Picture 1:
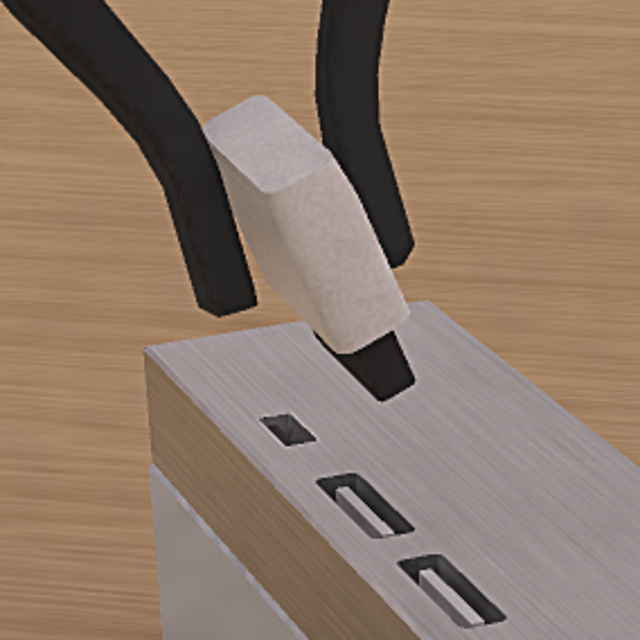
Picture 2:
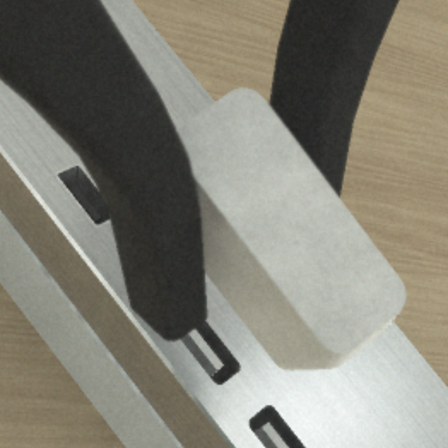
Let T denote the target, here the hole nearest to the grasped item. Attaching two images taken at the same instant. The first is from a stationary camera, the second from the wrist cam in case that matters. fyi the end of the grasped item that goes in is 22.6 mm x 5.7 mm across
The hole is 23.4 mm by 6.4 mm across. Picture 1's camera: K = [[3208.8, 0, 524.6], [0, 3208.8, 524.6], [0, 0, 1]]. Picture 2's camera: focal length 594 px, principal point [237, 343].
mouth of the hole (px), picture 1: [364, 505]
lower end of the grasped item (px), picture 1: [365, 360]
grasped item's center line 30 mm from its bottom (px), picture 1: [280, 176]
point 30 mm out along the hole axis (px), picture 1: [353, 293]
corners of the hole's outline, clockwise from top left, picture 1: [312, 479], [356, 471], [418, 531], [372, 540]
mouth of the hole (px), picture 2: [191, 327]
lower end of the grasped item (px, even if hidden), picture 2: [241, 280]
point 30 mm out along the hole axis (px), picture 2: [253, 245]
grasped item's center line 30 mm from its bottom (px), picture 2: [281, 233]
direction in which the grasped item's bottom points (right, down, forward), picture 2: [-0.13, 0.05, 0.99]
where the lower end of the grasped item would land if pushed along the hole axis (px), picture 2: [199, 332]
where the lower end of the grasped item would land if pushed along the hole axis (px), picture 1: [373, 508]

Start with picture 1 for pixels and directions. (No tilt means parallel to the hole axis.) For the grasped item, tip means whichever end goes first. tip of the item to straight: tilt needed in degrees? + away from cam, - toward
-13°

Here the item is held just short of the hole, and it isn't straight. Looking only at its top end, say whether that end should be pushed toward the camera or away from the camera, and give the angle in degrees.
Away from the camera, 13°

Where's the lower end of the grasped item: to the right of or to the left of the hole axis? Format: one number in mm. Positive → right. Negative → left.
1.2

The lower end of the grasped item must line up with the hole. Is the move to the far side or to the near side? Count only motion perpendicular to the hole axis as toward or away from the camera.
far side

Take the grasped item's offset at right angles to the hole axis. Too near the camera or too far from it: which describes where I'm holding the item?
Too near the camera.

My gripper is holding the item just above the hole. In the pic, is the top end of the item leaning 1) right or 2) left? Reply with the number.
2

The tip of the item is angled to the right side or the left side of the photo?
It is angled to the right side.

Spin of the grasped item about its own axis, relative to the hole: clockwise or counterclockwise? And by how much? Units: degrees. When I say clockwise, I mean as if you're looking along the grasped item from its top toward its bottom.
counterclockwise, 1°

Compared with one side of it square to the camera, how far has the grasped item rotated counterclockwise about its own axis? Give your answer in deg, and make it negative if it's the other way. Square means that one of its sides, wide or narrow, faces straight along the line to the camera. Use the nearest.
11
